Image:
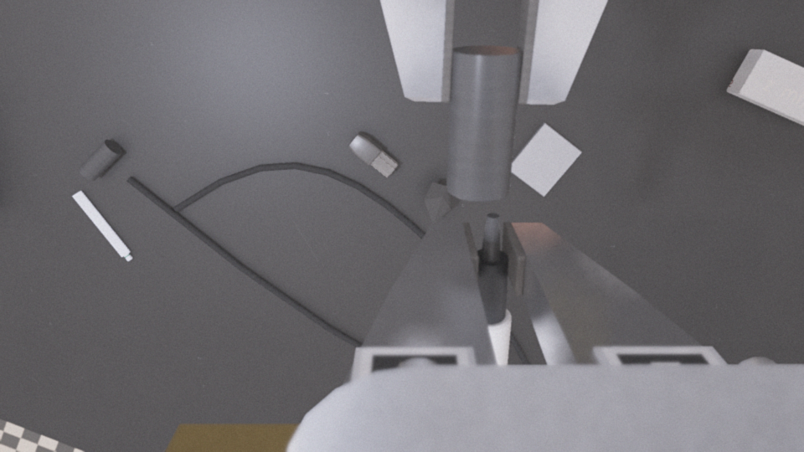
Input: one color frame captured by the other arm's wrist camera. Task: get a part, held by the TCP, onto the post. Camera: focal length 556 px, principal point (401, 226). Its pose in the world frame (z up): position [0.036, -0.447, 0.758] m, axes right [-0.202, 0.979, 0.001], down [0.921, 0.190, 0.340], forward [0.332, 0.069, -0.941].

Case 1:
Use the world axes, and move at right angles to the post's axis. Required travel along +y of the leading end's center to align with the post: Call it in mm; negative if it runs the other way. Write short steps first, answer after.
Move right ≈ 3.5 mm, along [-0.19, 0.97, 0.16]
Move farther from the camera ≈ -0.5 mm, along [-0.14, 0.13, -0.98]
y: 3.5 × 0.97 + -0.5 × 0.13 = 3.3 mm
Answer: 3.3
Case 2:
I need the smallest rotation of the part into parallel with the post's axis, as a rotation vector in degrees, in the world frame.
[0, 1, 1]
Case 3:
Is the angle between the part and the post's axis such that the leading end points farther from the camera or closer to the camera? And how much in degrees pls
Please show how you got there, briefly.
Leading end at (477, 190)
20 mm back along its center line: (483, 94)
If it were straight, that would be at (483, 95)
The difference has a component of 0.4 px farther from the camera
At about 1.2 px/mm, that's 0.4 / 1.2 = 0.3 mm
Its tail end leans asin(0.3 / 20) = 1° that way, so its leading end points closer to the camera
Answer: Closer, 1°
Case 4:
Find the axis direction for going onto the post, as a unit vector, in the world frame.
[0.97, 0.21, -0.11]
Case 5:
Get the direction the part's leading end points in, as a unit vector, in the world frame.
[0.97, 0.20, -0.10]
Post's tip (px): (493, 215)
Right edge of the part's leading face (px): (509, 192)
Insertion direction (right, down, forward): [0.01, 0.90, 0.44]
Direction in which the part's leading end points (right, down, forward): [0.00, 0.90, 0.43]
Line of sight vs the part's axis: 68°
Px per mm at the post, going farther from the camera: 2.0
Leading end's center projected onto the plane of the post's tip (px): (476, 213)
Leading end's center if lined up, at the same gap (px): (494, 192)
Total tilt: 1°
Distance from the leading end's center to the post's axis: 3.6 mm
